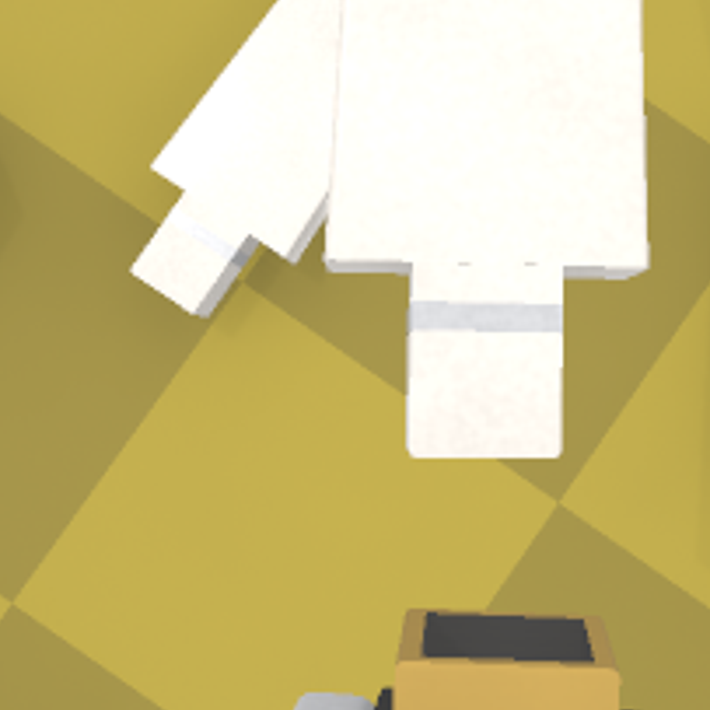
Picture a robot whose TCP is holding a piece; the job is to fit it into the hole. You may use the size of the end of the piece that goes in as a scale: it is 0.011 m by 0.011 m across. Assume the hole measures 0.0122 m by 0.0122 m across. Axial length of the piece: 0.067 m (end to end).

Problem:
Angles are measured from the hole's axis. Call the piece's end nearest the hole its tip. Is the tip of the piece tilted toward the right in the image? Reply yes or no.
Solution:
yes
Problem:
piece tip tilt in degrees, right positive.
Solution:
1.9
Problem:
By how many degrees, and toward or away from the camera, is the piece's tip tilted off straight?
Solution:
6.6 degrees, toward the camera.
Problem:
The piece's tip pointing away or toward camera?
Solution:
toward
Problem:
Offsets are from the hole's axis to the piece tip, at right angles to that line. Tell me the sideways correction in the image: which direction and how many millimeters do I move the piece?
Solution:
Right, 2.7 mm
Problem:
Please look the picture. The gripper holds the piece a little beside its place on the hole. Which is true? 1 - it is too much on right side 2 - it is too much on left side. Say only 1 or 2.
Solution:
2
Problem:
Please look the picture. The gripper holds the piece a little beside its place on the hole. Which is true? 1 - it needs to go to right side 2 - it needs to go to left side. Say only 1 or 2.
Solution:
1
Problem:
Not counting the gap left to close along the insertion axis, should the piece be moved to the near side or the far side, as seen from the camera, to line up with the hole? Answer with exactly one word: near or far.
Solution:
near
